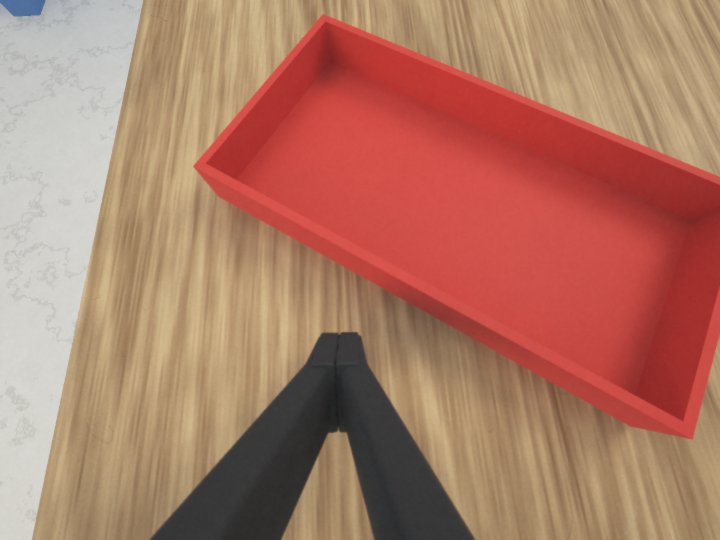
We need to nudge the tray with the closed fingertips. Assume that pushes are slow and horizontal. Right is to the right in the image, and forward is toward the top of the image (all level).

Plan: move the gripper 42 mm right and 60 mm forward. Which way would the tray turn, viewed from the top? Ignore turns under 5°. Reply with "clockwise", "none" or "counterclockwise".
none
